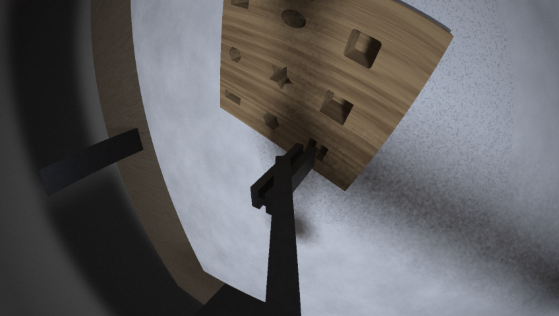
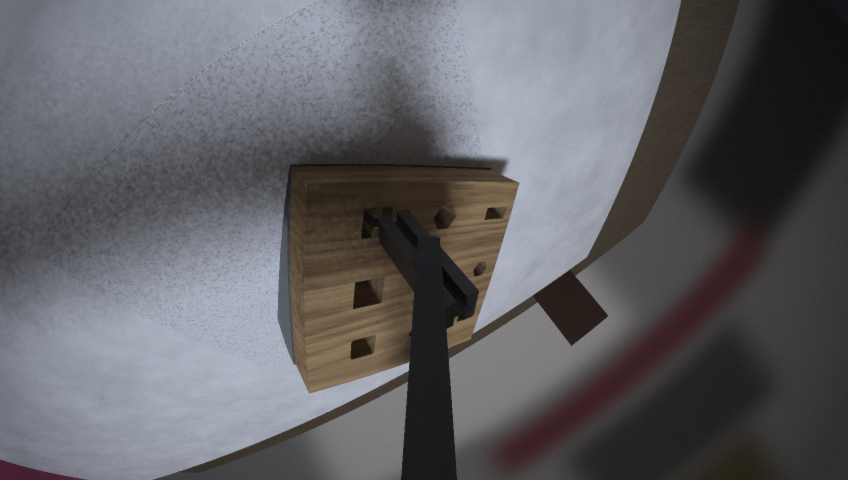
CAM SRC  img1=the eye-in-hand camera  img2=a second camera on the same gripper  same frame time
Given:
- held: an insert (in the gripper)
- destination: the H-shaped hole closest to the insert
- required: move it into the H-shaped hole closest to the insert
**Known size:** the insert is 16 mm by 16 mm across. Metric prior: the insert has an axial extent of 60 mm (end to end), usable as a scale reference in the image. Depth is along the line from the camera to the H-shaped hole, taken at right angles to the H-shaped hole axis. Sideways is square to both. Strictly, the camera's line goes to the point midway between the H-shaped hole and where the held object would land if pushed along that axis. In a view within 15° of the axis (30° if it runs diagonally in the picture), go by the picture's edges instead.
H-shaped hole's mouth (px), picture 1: (316, 150)
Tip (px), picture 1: (305, 154)
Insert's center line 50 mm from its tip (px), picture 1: (270, 192)
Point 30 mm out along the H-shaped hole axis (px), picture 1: (295, 174)
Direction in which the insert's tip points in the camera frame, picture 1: [0.51, -0.48, 0.71]
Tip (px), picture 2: (392, 225)
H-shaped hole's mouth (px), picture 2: (377, 223)
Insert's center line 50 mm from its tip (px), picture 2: (447, 295)
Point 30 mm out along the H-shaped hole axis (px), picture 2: (408, 249)
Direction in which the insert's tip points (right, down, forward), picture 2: [-0.50, -0.59, 0.63]
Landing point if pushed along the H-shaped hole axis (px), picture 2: (385, 219)
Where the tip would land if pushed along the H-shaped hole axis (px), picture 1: (310, 148)

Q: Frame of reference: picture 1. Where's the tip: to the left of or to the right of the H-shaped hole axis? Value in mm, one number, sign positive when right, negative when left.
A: -3.9

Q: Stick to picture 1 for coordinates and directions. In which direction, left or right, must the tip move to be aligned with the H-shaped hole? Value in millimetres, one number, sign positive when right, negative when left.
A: 3.9

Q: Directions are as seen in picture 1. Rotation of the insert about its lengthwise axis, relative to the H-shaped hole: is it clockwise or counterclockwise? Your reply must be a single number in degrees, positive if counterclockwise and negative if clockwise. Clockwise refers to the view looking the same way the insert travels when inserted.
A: 17.4

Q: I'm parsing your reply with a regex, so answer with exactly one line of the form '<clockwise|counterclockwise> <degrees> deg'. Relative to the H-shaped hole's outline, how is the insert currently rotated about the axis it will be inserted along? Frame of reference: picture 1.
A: counterclockwise 17.4 deg

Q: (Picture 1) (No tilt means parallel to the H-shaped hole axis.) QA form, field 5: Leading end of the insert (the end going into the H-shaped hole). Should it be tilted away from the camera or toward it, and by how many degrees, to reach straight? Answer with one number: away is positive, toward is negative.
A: -10.4°

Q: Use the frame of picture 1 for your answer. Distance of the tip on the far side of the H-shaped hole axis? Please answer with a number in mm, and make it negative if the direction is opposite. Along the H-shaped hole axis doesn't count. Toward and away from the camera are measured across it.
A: 2.4

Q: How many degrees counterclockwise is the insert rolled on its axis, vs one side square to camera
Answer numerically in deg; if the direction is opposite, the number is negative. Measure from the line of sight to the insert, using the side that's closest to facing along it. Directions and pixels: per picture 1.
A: 29.5

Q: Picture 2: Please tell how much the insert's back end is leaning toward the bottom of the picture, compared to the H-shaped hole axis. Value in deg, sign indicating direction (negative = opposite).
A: 9.0
